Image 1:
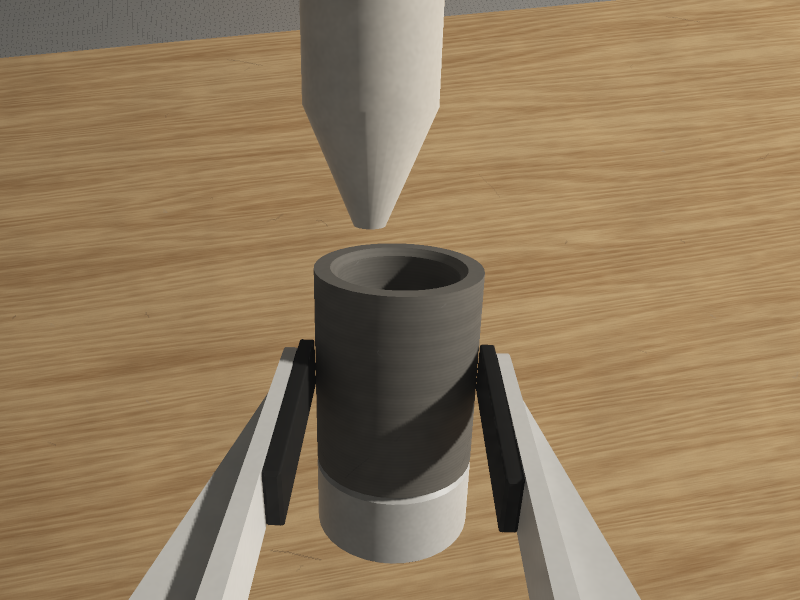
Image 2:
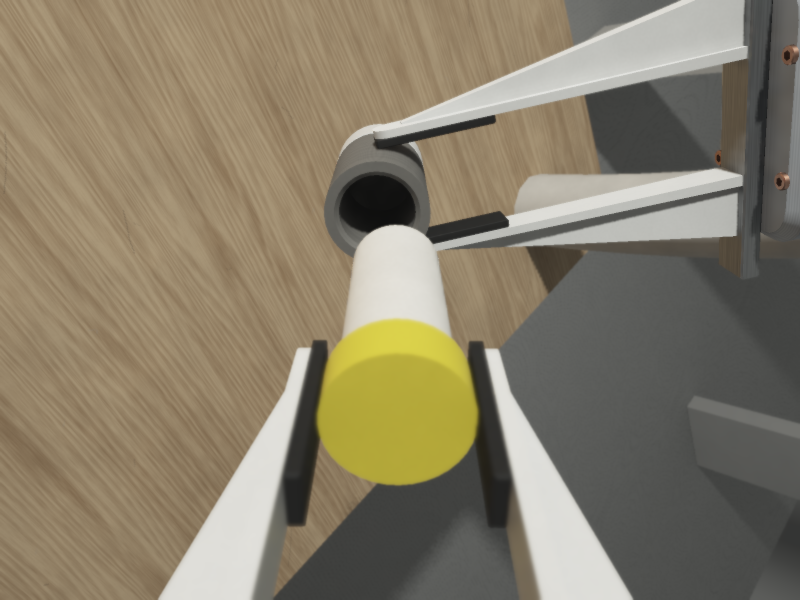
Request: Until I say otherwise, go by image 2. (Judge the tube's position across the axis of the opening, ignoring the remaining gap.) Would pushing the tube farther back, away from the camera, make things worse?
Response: Yes

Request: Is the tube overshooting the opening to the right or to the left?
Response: right

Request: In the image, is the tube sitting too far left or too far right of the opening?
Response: Right

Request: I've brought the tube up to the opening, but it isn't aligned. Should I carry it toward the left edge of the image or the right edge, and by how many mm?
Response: The left edge, 4.9 mm
